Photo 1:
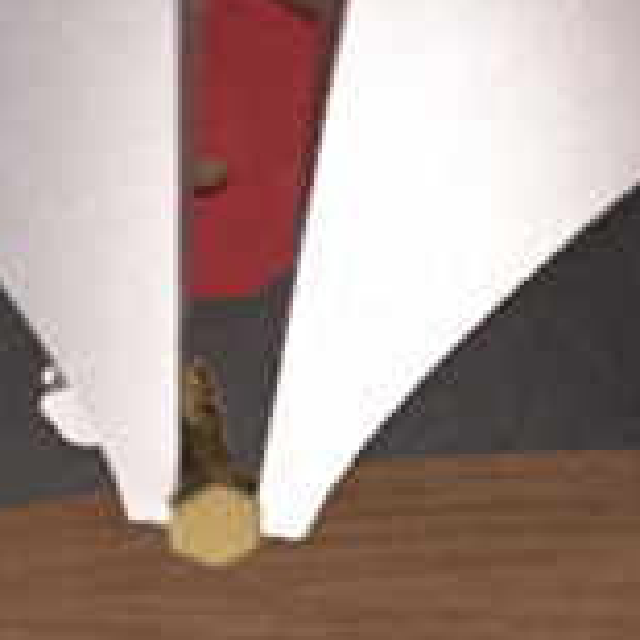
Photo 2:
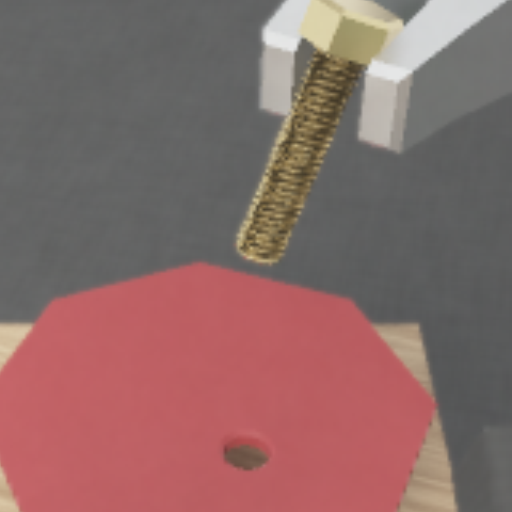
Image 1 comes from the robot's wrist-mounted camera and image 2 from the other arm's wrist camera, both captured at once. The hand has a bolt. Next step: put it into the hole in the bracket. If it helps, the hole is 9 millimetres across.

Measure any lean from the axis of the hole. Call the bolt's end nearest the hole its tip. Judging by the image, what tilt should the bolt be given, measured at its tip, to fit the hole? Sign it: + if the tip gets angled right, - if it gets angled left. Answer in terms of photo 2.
17.4°
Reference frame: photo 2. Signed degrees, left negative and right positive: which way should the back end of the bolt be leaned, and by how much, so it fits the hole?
-17.4°
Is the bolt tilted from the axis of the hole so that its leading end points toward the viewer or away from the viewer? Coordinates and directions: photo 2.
Toward
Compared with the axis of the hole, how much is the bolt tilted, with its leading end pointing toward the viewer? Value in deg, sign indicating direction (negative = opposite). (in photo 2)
13.2
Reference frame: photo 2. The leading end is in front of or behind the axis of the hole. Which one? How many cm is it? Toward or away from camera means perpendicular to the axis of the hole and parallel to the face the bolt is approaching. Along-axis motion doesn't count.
In front, 0.4 cm
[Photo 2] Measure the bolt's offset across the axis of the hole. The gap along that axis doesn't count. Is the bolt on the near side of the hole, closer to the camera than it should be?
Yes
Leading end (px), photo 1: [188, 379]
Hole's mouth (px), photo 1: [202, 177]
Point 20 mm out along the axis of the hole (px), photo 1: [194, 243]
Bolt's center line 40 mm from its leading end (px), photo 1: [217, 524]
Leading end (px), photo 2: [257, 253]
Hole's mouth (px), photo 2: [246, 449]
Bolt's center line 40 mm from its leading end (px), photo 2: [356, 14]
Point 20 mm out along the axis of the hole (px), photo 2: [252, 372]
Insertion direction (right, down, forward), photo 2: [0.04, 0.72, 0.69]
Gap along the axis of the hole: 5.0 cm
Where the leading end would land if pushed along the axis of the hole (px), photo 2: [242, 464]
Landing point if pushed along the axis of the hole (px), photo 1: [208, 192]
